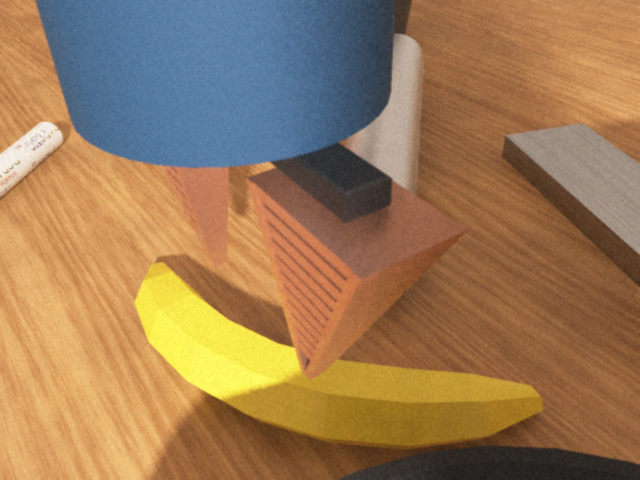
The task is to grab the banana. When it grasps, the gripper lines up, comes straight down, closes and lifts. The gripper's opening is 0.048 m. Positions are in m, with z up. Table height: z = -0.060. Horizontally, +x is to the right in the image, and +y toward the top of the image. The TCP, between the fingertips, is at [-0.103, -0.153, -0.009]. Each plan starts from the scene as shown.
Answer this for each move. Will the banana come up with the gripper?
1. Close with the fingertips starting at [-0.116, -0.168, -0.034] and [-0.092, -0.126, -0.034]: No.
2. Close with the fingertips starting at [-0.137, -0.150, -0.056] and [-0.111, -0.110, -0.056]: Yes.
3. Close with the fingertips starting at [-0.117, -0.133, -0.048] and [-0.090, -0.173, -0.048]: No.
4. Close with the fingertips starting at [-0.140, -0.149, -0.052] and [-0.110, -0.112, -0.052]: Yes.
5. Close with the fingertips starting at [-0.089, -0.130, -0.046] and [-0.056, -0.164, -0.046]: No.
